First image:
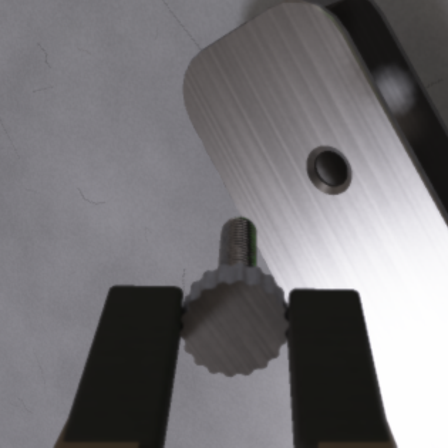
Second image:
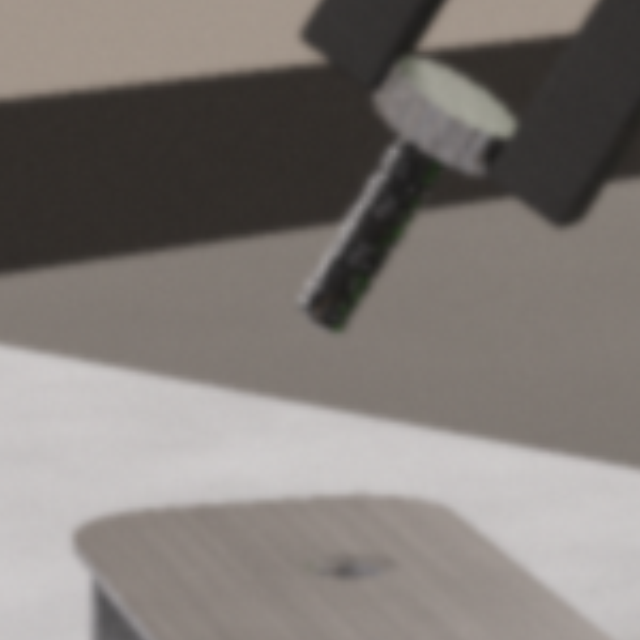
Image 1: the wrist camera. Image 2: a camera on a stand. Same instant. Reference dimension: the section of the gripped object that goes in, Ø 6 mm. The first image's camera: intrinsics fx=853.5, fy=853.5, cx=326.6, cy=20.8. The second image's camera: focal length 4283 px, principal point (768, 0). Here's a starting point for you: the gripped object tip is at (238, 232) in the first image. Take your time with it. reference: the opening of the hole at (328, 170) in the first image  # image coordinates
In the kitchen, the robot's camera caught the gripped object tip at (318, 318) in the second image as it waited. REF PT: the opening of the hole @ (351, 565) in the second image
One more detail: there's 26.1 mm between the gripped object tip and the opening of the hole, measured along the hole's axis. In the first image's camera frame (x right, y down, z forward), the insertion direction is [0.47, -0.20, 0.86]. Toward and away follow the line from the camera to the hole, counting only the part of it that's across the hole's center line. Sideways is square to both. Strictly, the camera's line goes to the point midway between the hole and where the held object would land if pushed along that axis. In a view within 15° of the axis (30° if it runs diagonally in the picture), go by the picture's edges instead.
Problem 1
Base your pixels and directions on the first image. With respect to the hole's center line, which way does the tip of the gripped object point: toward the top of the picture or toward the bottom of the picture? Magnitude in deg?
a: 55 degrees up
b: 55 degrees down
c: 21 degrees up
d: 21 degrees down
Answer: c

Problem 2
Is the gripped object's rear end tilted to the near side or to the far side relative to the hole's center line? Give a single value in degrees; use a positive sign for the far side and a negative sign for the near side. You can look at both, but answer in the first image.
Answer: -26

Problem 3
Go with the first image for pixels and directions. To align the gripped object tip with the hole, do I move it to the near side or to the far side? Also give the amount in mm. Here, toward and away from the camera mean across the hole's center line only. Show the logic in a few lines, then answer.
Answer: The first image: tip at (238, 232), hole at (328, 170)
The second image: tip at (318, 318), hole at (351, 565)
Let g be the gap along the axis, d the offset away from the first image's camera, and s the offset downward in the first image
s ≈ -0.6 mm
In the first image it looks 17.8 mm out along the axis: 0.58 g + 0.81 d = 17.8
In the second image it looks 25.2 mm out along the axis: 0.97 g - 0.1 d - 0.22 s = 25.2
Solving: g = 26.2 mm, d = 3.2 mm
So: 3.2 mm to the near side

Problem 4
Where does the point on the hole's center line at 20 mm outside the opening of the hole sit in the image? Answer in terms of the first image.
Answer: (273, 211)

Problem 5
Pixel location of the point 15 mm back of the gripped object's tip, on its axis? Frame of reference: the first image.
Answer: (236, 279)

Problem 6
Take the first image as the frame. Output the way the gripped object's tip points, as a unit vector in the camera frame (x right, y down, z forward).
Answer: [-0.08, -0.22, 0.97]

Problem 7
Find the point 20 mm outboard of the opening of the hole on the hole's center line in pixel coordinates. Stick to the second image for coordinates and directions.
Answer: (350, 375)

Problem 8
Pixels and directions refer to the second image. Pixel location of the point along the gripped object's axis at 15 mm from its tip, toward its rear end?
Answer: (393, 199)

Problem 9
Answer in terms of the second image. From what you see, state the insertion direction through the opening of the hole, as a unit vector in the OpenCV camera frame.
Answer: [-0.01, 0.99, 0.11]

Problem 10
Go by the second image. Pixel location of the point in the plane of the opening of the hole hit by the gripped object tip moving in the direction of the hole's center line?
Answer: (319, 567)

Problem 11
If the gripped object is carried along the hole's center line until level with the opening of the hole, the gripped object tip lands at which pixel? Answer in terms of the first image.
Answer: (315, 175)
